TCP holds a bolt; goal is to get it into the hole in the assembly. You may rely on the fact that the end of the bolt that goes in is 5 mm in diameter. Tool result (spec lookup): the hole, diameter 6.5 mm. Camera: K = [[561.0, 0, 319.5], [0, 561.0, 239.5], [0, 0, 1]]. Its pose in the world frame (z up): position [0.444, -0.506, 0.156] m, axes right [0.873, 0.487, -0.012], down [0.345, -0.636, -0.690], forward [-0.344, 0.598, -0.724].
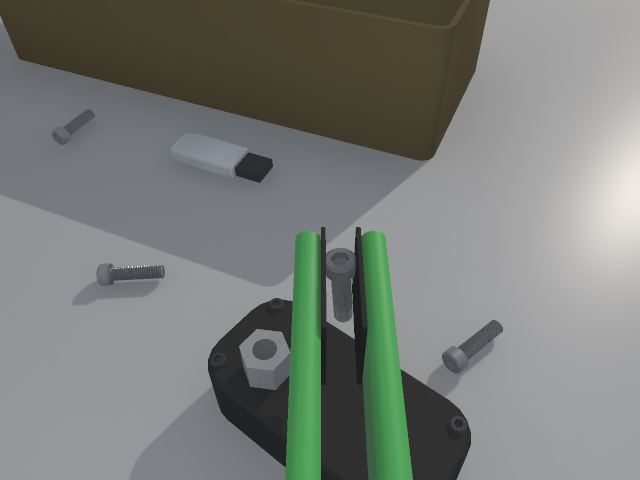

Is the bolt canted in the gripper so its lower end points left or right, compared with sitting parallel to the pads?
right

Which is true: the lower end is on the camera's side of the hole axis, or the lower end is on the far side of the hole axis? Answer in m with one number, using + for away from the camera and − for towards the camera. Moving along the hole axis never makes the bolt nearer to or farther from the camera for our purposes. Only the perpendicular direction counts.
0.0045

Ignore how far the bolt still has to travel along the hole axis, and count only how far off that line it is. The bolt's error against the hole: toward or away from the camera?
Away

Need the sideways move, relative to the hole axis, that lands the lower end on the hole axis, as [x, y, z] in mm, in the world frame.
[-15.2, -15.2, 0.0]

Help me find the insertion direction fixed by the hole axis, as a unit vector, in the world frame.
[0.00, 0.00, -1.00]

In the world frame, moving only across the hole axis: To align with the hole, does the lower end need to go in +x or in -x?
-x

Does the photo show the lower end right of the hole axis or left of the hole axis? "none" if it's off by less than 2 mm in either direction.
right

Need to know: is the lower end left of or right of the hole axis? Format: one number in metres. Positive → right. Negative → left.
0.0211
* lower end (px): [343, 314]
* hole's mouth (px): [264, 349]
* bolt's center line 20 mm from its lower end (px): [340, 265]
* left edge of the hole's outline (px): [252, 350]
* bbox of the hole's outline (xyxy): [252, 338, 277, 360]
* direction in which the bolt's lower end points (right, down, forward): [0.07, 0.68, 0.73]
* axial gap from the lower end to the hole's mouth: 0.0068 m
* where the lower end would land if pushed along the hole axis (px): [342, 330]
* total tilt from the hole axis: 3.2 degrees
